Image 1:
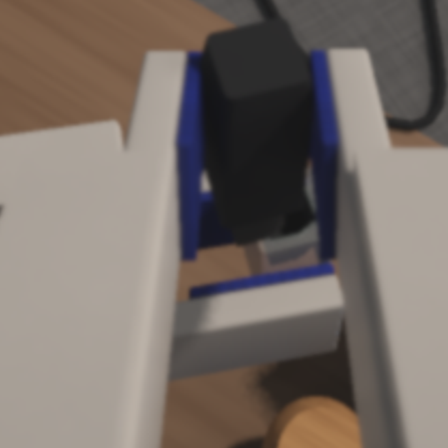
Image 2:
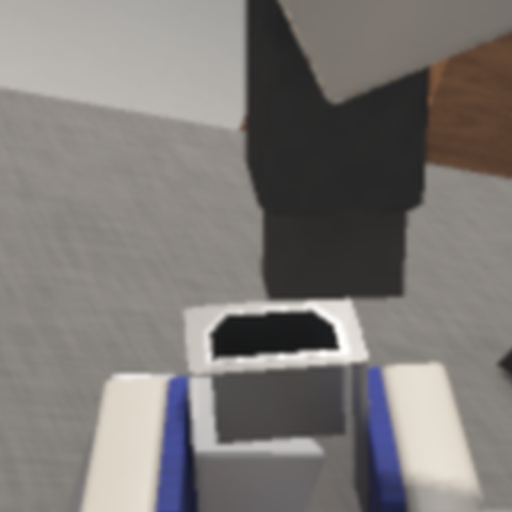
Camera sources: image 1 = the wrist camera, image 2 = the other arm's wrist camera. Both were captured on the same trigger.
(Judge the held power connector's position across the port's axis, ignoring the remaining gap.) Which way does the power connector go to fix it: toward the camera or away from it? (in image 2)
Away from the camera, 7.8 mm.
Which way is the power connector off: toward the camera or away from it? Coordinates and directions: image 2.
Toward the camera, 7.8 mm.
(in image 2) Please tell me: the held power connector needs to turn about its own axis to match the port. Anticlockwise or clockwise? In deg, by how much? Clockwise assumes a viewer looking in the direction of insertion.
Clockwise, 2°
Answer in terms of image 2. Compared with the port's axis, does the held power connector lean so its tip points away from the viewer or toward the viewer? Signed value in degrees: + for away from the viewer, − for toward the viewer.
-1
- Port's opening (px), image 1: (285, 206)
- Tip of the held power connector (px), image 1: (251, 211)
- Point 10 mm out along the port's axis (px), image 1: (286, 178)
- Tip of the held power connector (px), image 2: (328, 280)
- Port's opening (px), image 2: (273, 333)
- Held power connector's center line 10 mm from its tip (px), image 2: (331, 182)
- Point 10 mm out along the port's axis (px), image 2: (269, 244)
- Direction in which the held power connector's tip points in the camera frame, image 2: [-0.01, 0.93, 0.37]
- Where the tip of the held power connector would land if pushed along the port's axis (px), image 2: (331, 367)
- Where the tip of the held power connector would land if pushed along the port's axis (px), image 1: (252, 238)
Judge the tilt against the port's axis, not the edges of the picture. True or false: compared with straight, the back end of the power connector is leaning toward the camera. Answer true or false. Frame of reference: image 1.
true
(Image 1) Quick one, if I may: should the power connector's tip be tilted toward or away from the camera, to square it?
Toward
